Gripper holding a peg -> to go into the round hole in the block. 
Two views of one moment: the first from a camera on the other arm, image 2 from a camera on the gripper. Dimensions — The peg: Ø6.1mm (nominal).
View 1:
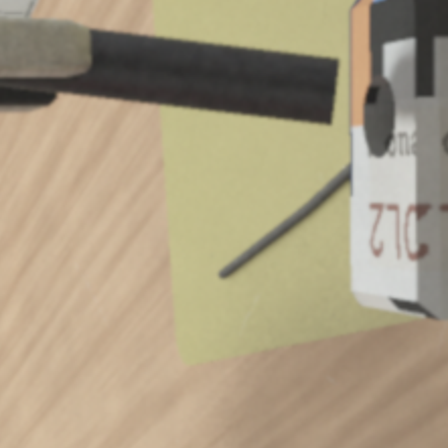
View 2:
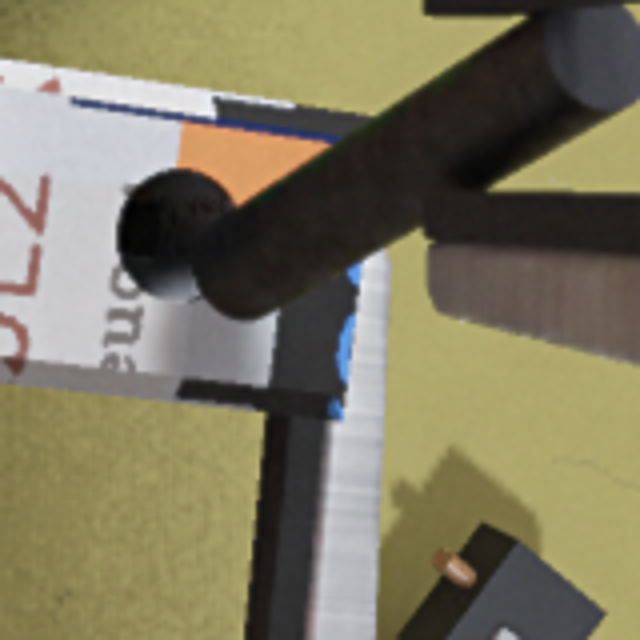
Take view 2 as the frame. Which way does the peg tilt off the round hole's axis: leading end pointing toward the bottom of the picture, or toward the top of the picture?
down

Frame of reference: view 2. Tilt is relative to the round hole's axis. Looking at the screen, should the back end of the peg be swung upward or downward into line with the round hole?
downward
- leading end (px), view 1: (335, 92)

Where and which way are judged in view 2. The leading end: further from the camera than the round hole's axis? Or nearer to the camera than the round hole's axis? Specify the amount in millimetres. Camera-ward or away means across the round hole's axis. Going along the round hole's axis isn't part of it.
further, 2.0 mm

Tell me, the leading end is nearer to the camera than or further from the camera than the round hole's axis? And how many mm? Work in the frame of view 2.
further, 2.0 mm
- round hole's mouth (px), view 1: (378, 116)
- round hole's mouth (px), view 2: (179, 235)
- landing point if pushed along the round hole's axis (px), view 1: (385, 93)
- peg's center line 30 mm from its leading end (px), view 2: (540, 84)
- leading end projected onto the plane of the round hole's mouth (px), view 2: (210, 266)
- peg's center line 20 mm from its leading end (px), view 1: (112, 65)
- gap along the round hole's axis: 4.9 mm

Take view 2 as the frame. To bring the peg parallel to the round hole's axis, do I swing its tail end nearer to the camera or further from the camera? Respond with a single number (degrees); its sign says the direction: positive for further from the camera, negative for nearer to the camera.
-8.4

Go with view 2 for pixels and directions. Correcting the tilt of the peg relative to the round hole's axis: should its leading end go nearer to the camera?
no
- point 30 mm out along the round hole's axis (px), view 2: (383, 251)
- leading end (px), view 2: (239, 269)
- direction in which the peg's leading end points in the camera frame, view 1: [0.99, 0.12, 0.07]

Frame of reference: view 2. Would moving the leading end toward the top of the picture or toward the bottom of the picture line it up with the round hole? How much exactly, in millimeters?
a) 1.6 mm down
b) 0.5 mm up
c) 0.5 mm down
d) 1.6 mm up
d

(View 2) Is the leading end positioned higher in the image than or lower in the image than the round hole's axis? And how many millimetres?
lower, 1.6 mm

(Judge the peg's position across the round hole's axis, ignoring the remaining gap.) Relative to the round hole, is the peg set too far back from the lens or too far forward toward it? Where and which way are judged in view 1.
Too far forward toward the lens, 1.4 mm.
